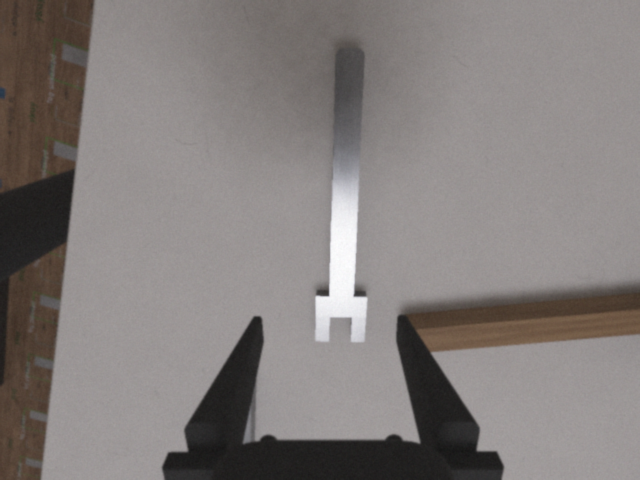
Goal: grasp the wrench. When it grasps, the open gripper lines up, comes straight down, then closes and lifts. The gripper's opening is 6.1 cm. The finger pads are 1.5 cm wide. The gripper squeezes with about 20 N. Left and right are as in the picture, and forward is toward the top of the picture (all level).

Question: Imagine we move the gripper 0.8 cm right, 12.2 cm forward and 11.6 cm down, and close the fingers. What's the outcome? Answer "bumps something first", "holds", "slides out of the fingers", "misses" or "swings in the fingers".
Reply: swings in the fingers
